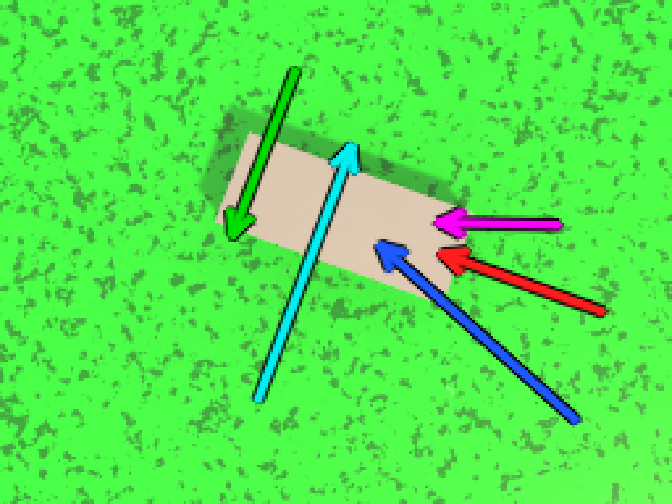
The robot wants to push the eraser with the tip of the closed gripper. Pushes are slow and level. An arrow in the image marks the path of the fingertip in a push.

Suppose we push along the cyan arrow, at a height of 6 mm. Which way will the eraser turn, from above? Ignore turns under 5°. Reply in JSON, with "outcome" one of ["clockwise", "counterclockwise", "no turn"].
{"outcome": "clockwise"}
